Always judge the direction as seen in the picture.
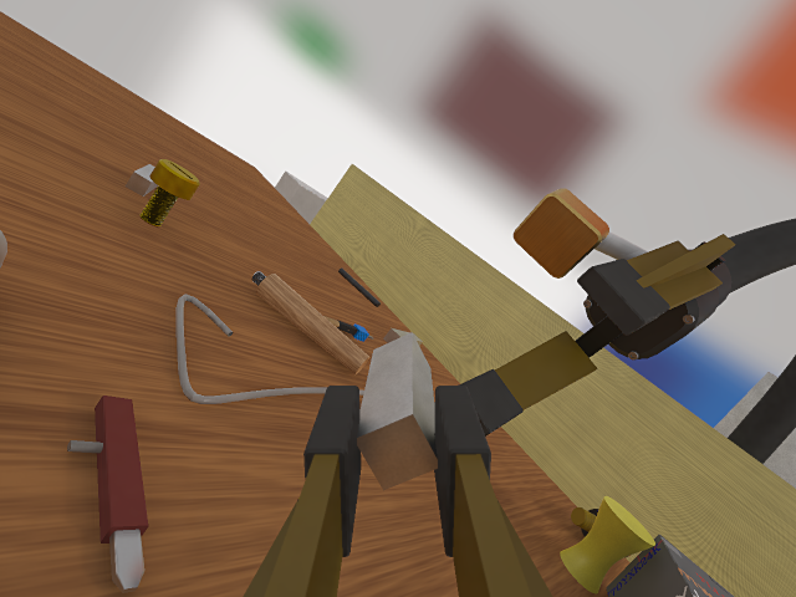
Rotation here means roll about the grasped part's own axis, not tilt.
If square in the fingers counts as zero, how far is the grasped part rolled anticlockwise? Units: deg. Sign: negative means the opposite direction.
+26
